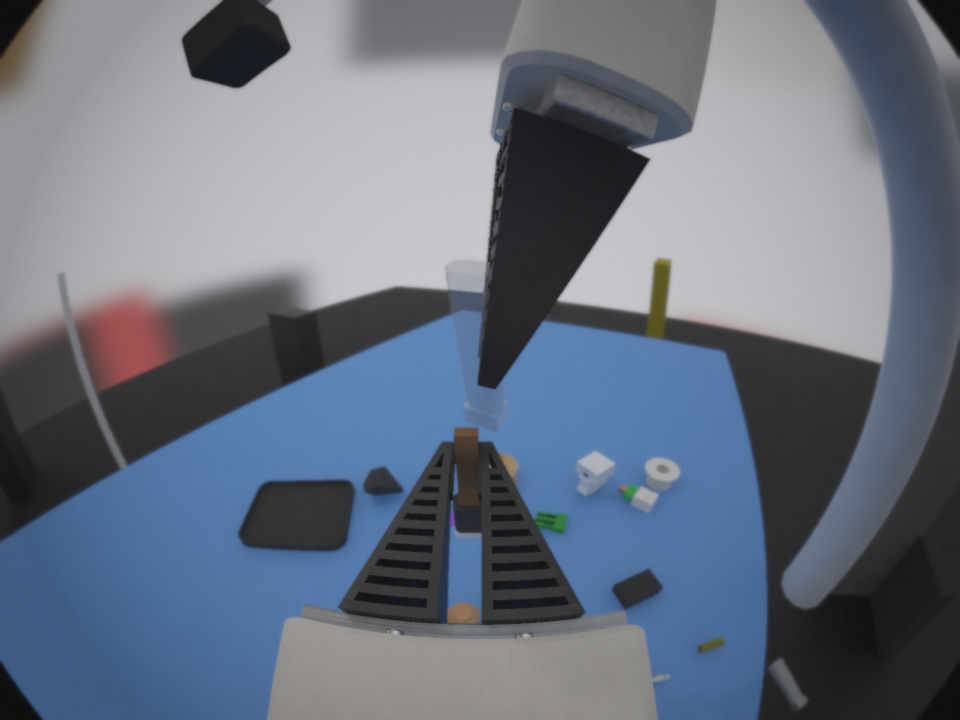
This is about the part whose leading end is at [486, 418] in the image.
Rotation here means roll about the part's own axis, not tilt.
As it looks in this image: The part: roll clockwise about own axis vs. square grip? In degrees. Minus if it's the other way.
30.4
